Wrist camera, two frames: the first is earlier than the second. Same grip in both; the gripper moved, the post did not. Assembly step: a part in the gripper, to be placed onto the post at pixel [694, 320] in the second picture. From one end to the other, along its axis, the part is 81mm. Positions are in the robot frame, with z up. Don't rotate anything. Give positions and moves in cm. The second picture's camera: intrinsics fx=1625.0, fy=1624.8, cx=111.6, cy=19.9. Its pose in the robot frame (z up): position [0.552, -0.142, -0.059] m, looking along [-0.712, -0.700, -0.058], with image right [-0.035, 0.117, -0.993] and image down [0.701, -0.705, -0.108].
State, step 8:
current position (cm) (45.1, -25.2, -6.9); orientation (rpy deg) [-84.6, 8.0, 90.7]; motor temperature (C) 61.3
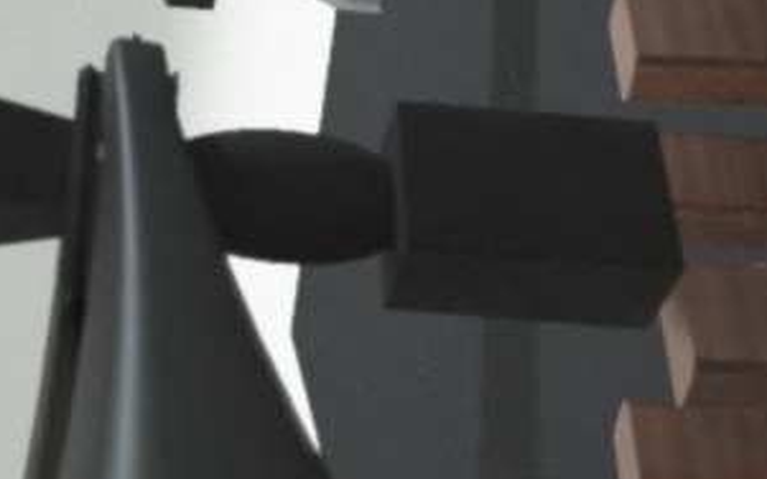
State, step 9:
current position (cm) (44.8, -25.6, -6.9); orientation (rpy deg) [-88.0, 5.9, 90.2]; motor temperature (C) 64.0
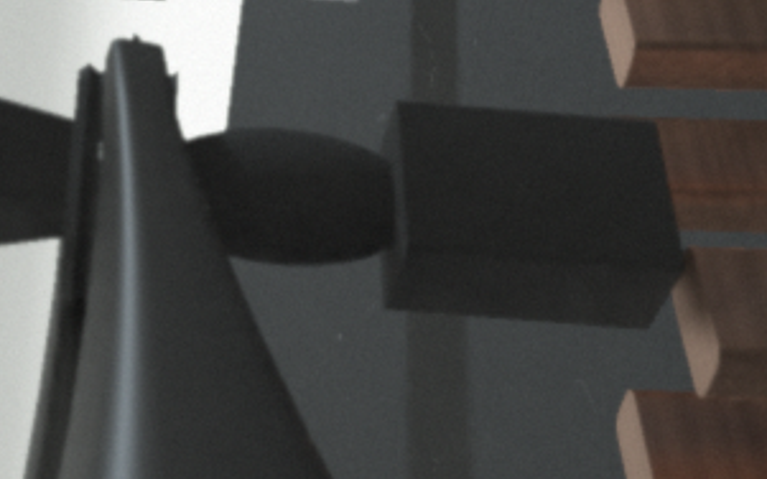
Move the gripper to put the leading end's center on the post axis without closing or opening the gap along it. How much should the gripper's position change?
(1.1, 0.1, 0.0)
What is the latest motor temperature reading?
64.0 C
